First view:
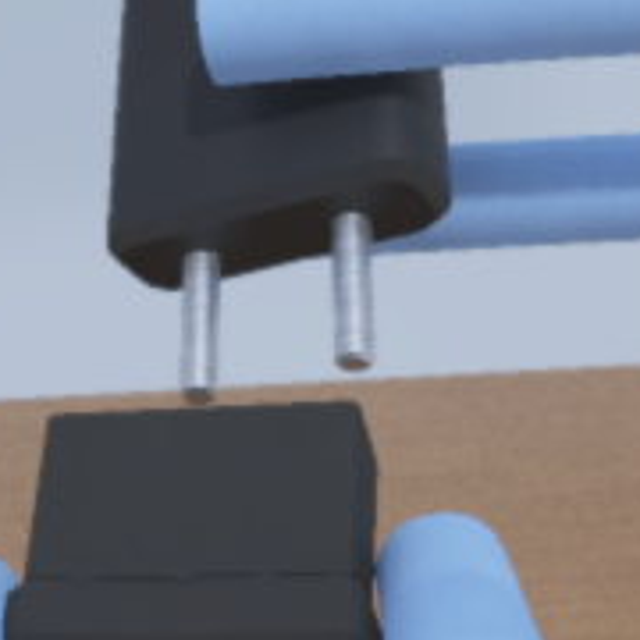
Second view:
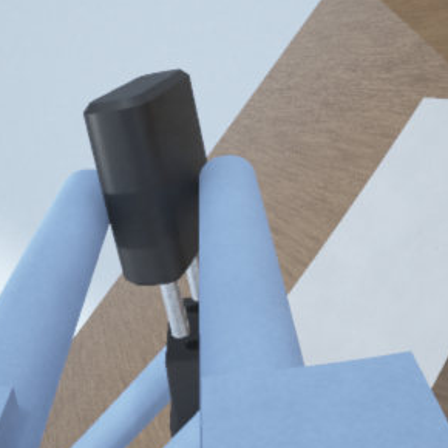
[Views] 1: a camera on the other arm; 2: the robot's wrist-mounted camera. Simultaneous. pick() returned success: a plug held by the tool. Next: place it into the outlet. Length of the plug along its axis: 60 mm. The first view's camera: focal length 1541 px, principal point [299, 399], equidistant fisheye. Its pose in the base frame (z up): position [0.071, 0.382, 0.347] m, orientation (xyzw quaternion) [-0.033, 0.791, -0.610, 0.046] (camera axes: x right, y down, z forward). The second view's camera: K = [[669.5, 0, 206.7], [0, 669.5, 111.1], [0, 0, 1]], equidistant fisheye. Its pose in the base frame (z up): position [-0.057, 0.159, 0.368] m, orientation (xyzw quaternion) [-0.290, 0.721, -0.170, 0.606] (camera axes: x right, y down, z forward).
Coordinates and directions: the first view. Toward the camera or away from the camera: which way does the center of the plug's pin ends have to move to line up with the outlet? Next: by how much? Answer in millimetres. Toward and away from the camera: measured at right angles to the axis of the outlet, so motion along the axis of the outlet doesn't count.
1.6 mm away

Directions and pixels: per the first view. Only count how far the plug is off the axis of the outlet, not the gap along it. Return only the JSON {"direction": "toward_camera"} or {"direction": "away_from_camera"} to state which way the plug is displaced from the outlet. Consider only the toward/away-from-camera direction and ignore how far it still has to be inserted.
{"direction": "toward_camera"}

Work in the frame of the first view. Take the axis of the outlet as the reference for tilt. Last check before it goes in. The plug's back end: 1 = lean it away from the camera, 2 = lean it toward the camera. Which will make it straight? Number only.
1

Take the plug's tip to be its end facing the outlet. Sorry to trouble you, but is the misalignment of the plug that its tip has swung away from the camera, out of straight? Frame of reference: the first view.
Yes

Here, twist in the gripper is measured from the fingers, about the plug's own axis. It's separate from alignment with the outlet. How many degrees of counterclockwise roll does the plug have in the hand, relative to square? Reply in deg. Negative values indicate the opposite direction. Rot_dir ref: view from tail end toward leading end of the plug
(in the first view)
-14

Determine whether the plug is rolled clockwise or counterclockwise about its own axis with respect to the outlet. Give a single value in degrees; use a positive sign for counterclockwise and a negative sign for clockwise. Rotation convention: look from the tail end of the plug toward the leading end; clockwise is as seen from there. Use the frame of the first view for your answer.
-14

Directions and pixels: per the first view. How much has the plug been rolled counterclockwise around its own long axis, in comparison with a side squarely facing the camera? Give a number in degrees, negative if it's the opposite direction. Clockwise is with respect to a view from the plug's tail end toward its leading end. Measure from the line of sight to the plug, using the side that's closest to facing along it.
-26
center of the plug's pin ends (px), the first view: [275, 382]
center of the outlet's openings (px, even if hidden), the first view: [214, 439]
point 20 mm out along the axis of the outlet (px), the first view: [229, 287]
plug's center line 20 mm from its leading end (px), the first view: [275, 227]
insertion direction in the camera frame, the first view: [-0.06, 0.86, -0.51]
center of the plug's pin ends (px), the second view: [191, 315]
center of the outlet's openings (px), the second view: [194, 326]
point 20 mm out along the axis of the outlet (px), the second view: [186, 259]
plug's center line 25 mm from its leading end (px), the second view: [170, 226]
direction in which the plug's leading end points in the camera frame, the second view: [0.20, 0.96, 0.18]
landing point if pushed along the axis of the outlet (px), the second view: [194, 338]
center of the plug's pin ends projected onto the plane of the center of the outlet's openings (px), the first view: [270, 437]

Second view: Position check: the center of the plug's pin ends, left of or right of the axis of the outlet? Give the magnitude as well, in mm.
0.4 mm left
